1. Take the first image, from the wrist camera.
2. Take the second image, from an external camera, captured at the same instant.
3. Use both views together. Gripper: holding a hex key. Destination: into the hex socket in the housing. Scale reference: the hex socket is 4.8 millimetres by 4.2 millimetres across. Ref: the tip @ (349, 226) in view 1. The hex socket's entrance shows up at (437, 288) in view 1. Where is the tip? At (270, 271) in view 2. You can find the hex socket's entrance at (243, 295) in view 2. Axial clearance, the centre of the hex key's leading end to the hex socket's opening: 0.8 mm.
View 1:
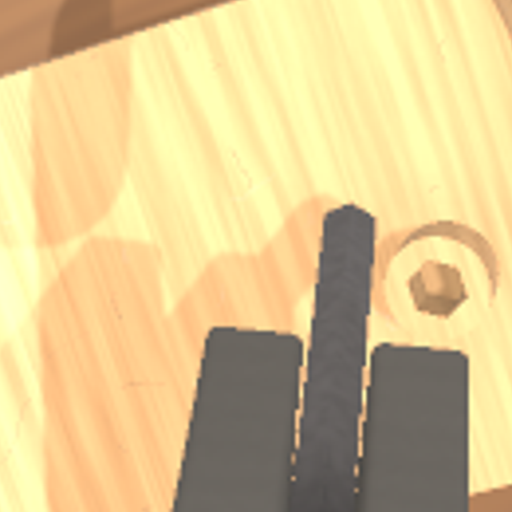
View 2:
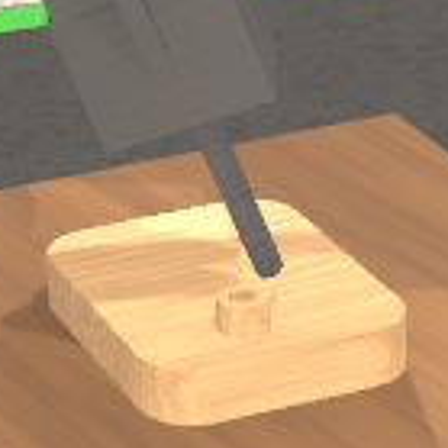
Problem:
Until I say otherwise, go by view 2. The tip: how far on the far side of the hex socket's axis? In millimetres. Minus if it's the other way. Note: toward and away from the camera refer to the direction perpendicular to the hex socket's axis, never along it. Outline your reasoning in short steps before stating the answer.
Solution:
View 2: tip at (270, 271), hex socket at (243, 295)
View 1: tip at (349, 226), hex socket at (437, 288)
Let g be the gap along the axis, d the offset away from view 2's camera, and s the offset to the right in view 2
s ≈ 4.3 mm
In view 2 it looks 3.6 mm out along the axis: 0.91 g + 0.42 d = 3.6
In view 1 it looks -8.1 mm across the axis (right is positive): -0.91 d - 0.4 s = -8.1
Solving: g = 0.7 mm, d = 7.0 mm
Answer: 7.0
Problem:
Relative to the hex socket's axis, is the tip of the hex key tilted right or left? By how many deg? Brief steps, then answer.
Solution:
Tip at (270, 271)
20 mm back along its center line: (224, 166)
If it were straight, that would be at (267, 149)
The difference has a component of 43.2 px left
At about 6.71 px/mm, that's 43.2 / 6.71 = 6.4 mm
Its back end leans asin(6.4 / 20) = 19° that way, so its tip points right
Answer: Right, 19°
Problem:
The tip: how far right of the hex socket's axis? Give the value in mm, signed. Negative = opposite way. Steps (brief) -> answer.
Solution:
Tip at (270, 271), hex socket at (243, 295)
Gap along the axis ≈ 0.8 mm
Pushed straight in, it lands at (270, 275)
Its miss has a component of 28.5 px right
Scale that way ≈ 6.59 px/mm
Offset = 28.5 / 6.59 = 4.3 mm
Answer: 4.3
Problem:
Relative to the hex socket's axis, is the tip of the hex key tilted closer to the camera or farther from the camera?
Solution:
Farther
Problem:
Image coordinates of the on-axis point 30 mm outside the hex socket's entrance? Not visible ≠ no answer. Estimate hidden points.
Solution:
(236, 109)
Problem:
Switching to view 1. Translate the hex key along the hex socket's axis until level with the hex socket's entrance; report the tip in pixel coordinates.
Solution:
(351, 223)
